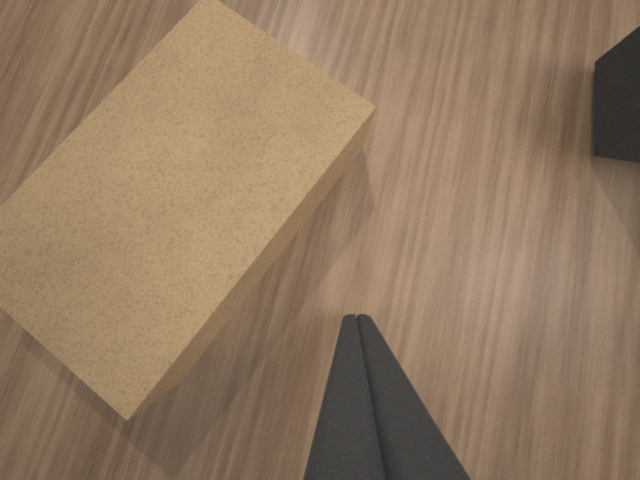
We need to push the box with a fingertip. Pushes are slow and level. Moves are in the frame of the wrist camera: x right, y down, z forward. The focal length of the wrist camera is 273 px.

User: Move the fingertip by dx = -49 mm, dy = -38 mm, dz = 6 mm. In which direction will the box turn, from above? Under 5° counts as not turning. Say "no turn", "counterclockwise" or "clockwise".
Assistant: no turn
